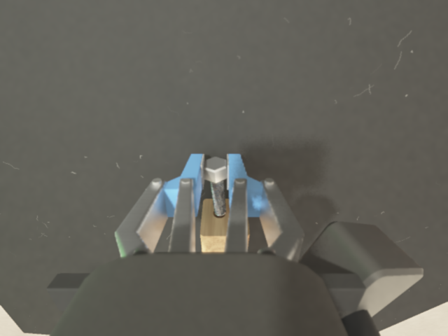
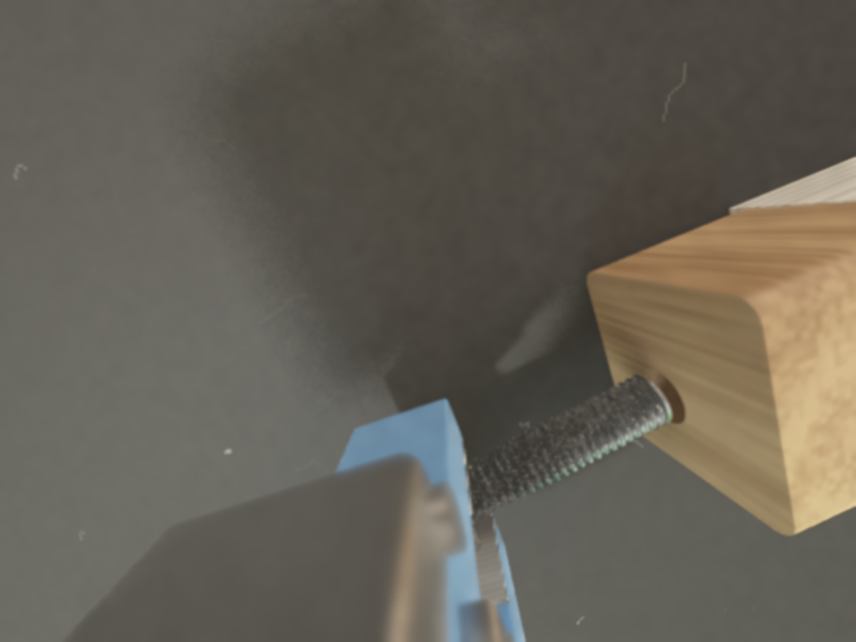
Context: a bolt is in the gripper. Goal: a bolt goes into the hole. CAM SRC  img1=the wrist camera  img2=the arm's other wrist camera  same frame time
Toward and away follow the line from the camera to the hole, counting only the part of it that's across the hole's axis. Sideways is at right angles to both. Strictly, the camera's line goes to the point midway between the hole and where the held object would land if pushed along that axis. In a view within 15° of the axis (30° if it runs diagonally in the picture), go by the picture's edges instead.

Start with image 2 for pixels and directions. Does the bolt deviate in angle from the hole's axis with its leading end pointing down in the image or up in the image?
Up

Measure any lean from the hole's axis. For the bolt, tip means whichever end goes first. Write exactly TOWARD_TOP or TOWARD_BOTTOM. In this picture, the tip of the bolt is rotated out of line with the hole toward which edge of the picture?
TOWARD_TOP

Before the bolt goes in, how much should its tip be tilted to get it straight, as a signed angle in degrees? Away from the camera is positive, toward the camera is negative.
+2°

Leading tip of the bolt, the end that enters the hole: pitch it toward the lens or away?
Away
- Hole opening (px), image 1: (219, 213)
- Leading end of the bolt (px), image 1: (220, 211)
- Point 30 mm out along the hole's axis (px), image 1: (219, 186)
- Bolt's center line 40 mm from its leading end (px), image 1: (216, 174)
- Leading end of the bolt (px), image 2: (652, 397)
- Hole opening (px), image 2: (662, 396)
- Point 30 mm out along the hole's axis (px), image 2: (513, 461)
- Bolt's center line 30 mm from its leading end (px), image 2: (506, 473)
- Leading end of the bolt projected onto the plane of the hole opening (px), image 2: (662, 393)
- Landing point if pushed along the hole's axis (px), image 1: (220, 213)
